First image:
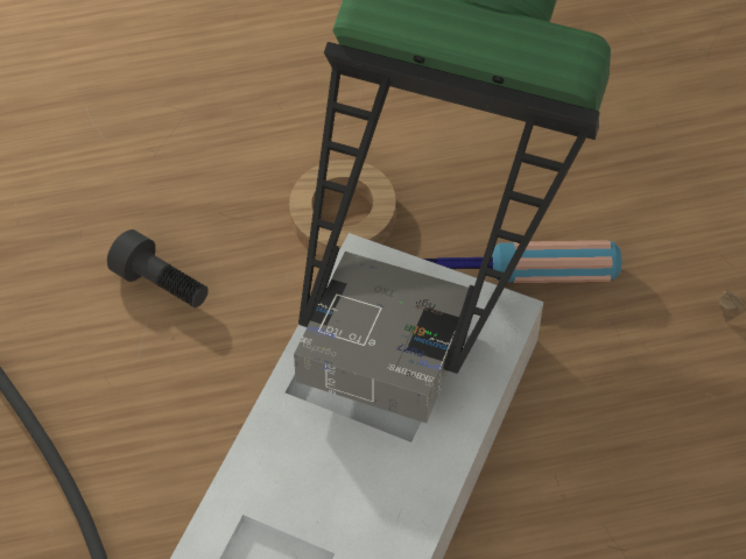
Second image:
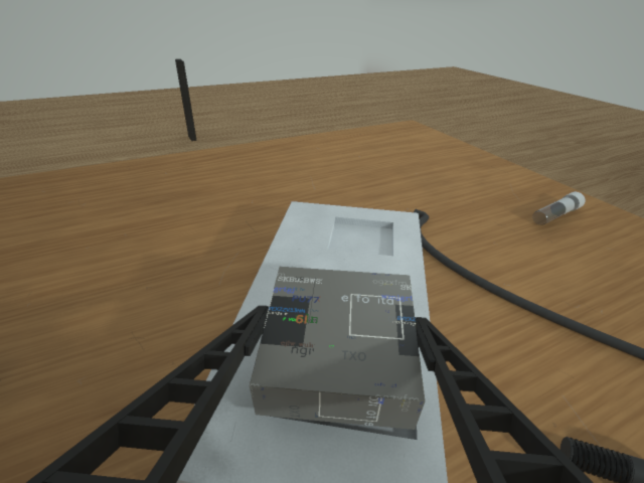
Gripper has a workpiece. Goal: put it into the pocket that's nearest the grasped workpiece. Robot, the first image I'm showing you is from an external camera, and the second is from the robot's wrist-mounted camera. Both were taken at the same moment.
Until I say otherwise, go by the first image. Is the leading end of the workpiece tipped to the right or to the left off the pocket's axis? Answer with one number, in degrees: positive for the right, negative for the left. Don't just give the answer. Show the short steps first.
Leading end at (384, 349)
20 mm back along its center line: (385, 321)
If it were straight, that would be at (383, 325)
The difference has a component of 2.2 px to the right
At about 2.43 px/mm, that's 2.2 / 2.43 = 0.9 mm
Its top leans asin(0.9 / 20) = 3° that way, so its leading end points to the left
=> -3
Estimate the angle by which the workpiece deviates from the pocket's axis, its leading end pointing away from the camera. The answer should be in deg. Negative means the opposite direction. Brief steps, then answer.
If it were straight, the workpiece would be seen about 29° from end-on
It's seen about 35° from end-on
Its top leans 35 - 29 = 6° further from the camera, so its leading end points nearer to the camera
=> -6
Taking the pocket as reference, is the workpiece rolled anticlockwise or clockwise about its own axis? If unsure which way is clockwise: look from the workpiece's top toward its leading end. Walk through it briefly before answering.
Across its leading end, its midline runs from (321, 329) to (448, 368)
Matched to the pocket, that would run from (323, 326) to (447, 372)
So it's rolled about 4° anticlockwise
=> Anticlockwise
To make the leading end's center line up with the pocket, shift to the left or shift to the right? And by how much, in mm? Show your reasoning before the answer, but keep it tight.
Leading end at (384, 349), pocket at (375, 360)
Gap along the axis ≈ 8.8 mm
Pushed straight in, it lands at (384, 358)
Its miss has a component of 9.2 px to the right
Scale that way ≈ 2.32 px/mm
Offset = 9.2 / 2.32 = 4.0 mm
=> 4.0 mm left
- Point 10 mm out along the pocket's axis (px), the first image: (375, 349)
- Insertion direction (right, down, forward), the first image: [0.03, 0.53, 0.85]
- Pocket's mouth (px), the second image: (345, 363)
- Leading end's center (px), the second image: (338, 353)
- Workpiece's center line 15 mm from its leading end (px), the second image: (339, 331)
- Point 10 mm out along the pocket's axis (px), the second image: (346, 348)
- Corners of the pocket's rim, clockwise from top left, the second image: (294, 309), (411, 323), (417, 440), (261, 414)
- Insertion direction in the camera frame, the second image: [-0.02, 0.83, 0.55]
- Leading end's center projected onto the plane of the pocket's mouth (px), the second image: (337, 367)
